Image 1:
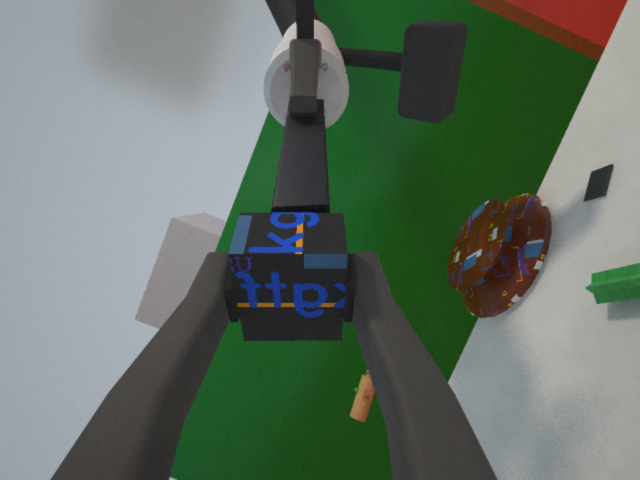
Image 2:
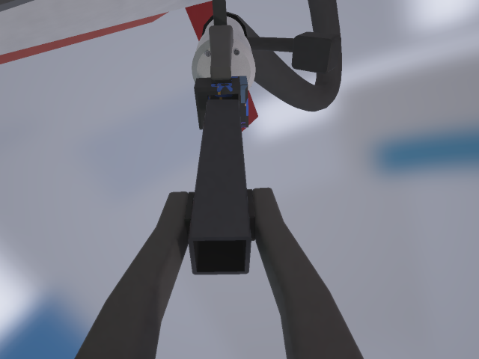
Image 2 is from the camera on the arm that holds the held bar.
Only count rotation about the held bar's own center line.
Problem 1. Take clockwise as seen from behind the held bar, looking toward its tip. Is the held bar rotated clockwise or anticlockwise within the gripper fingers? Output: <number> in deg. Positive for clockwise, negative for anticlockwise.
3
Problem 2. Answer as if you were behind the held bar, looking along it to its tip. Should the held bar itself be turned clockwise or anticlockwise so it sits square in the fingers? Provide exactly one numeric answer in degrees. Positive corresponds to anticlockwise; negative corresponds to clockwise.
3
